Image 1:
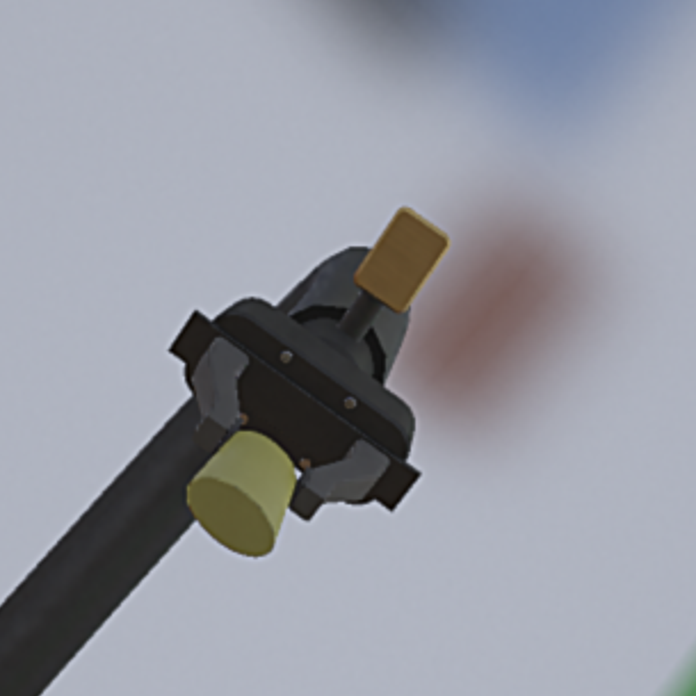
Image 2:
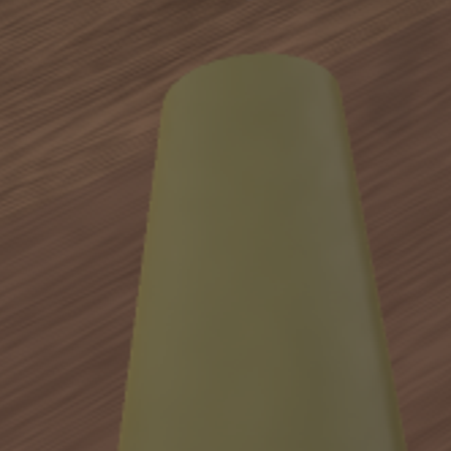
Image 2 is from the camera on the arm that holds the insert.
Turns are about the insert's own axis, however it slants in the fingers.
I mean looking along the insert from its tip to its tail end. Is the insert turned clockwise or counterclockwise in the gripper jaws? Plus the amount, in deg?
clockwise, 5.5°
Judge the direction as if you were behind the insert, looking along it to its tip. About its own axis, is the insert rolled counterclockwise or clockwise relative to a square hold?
counterclockwise
